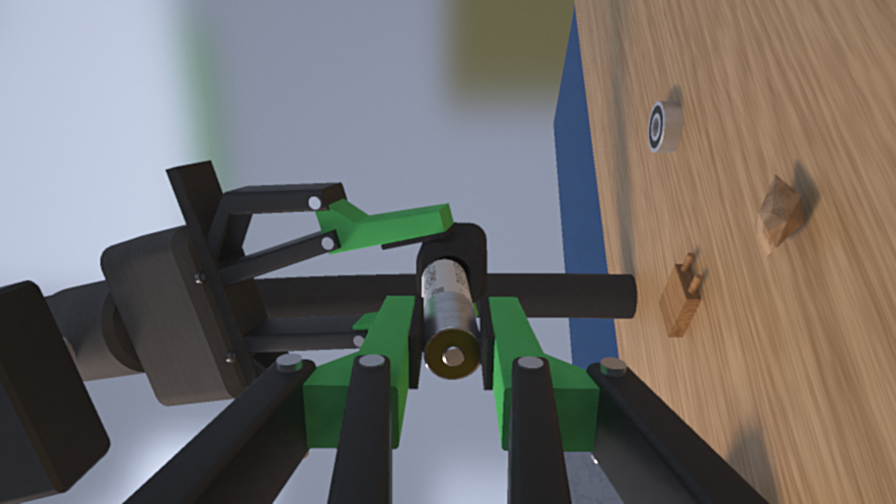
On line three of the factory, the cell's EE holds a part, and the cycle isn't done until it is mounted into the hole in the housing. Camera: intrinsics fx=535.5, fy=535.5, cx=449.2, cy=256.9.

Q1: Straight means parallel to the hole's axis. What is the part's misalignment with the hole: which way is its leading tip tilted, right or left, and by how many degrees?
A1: Left, 7 degrees
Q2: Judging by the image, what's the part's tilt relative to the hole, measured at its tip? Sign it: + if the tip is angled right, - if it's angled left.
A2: -7°
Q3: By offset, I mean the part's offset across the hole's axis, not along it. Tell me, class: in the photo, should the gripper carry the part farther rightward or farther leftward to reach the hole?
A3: It should carry it farther rightward.
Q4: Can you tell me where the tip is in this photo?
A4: (444, 280)
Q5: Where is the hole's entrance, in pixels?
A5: (449, 276)
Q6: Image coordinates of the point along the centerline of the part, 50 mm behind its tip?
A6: (453, 354)
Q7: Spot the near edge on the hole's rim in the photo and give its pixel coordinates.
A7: (453, 255)
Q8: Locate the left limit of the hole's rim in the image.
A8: (428, 272)
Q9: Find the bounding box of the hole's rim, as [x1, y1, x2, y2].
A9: [428, 255, 471, 296]
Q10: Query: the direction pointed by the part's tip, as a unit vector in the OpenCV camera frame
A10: [-0.06, -0.31, 0.95]
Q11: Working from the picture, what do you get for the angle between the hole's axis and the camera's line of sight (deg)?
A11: 20 degrees
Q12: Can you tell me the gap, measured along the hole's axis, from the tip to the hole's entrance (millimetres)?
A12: 9.4 mm
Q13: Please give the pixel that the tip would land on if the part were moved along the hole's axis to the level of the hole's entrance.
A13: (445, 270)
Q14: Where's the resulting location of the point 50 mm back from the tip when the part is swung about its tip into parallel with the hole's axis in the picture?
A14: (429, 352)
